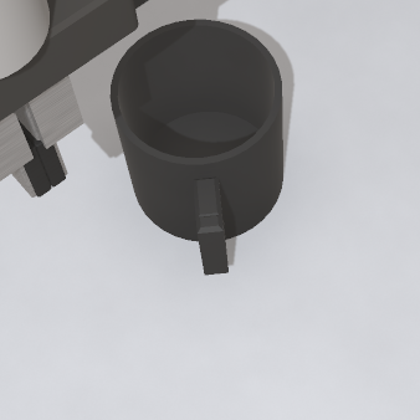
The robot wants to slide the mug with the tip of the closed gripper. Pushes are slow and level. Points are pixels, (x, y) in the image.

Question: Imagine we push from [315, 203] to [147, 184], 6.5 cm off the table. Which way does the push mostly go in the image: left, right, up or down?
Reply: left

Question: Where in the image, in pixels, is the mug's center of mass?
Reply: [204, 151]

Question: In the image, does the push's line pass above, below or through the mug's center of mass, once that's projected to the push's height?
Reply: Below it

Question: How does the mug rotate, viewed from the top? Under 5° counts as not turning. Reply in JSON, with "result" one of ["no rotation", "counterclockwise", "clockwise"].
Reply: {"result": "clockwise"}
